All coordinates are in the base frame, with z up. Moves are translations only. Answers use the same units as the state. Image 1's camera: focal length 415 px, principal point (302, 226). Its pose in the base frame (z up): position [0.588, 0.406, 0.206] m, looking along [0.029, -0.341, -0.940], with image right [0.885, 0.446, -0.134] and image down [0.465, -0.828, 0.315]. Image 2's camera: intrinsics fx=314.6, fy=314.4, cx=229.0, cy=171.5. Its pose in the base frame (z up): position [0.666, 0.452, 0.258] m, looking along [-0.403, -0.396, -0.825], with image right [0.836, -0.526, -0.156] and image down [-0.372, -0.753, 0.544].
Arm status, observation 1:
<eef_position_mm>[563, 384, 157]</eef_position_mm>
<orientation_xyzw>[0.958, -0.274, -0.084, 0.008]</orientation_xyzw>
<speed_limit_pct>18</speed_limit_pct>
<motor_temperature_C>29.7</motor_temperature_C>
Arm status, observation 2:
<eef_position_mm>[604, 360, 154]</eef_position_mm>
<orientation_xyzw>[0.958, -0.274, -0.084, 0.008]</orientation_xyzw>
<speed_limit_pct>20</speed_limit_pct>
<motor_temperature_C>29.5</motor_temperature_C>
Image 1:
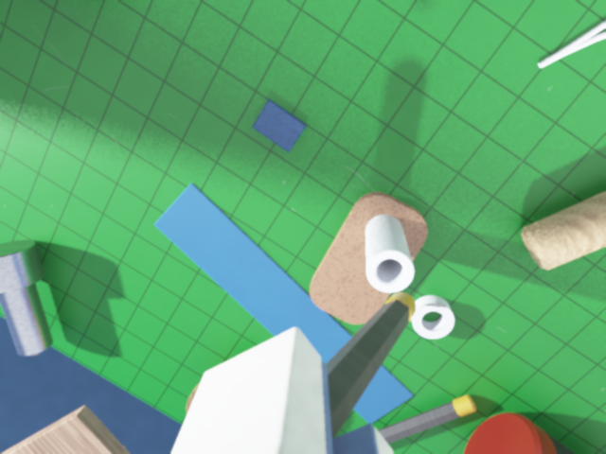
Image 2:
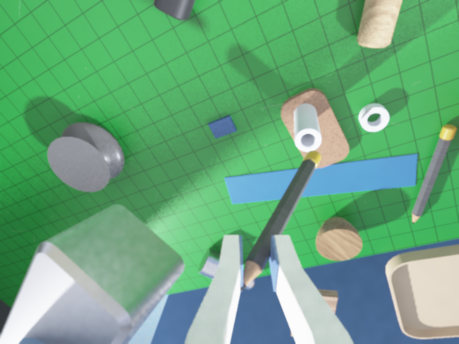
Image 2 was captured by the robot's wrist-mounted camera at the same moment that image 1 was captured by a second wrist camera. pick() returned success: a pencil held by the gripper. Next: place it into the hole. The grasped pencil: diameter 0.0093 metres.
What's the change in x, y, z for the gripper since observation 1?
[41, -24, -3]
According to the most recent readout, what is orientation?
[0.958, -0.274, -0.084, 0.008]
